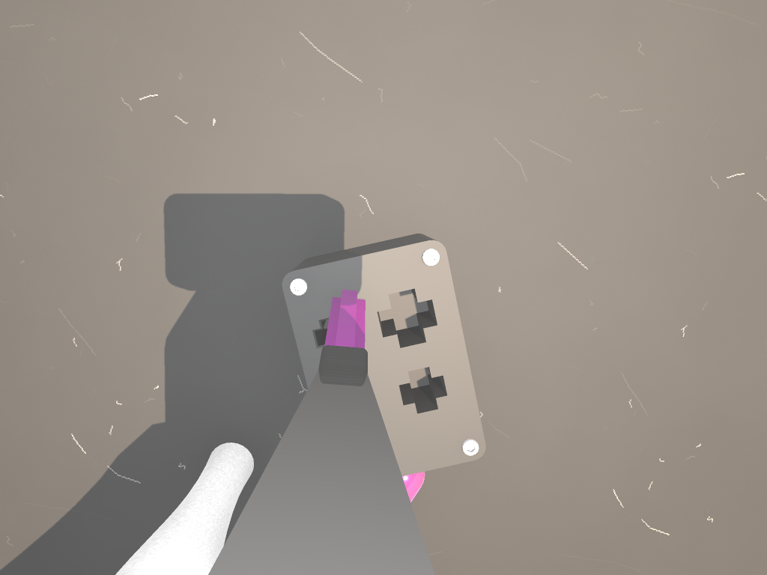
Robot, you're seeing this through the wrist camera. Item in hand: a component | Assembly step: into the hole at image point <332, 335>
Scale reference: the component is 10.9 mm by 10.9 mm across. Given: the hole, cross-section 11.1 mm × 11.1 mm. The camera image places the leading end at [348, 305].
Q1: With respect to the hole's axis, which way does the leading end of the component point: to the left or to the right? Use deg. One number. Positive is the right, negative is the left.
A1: 0
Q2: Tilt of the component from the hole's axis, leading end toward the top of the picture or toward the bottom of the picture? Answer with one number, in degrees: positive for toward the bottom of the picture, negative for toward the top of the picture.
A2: -13
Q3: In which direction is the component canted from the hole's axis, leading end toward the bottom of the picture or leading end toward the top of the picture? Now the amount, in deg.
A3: Up, 13°
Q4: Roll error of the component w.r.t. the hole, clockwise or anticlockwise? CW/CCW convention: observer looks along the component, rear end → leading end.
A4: Clockwise
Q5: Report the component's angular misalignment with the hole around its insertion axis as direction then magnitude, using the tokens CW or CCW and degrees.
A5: CW 18
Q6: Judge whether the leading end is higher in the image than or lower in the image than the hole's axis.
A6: Higher
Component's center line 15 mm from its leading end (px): [346, 324]
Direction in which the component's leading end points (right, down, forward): [-0.03, -0.37, 0.93]
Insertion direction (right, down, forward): [-0.03, -0.16, 0.99]
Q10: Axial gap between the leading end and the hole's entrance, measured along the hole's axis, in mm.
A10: Unclear when looking along the axis: roughly 0 to 17 mm. A look from the side would settle it.
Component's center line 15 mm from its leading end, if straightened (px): [346, 314]
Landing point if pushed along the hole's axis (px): [348, 304]
